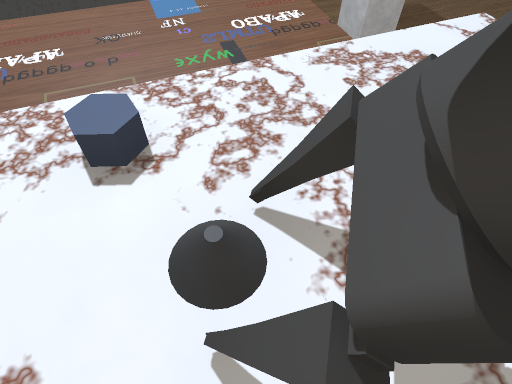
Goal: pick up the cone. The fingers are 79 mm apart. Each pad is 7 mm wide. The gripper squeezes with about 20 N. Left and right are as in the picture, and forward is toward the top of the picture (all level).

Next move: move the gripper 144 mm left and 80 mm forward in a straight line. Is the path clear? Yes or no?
No
